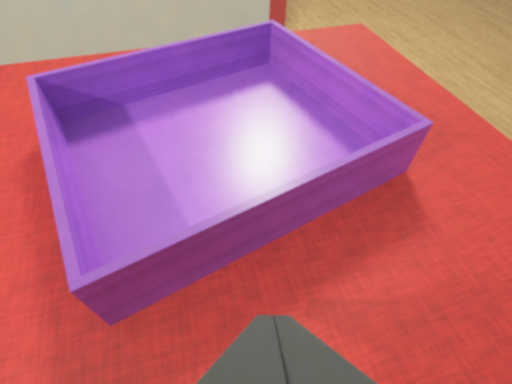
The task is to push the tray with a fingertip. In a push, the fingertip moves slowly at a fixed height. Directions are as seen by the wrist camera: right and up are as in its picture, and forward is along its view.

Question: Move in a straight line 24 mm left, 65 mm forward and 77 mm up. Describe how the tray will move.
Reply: It slides along with almost no turn.

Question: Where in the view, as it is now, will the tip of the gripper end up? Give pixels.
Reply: [226, 141]

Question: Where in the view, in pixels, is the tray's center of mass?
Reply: [218, 133]
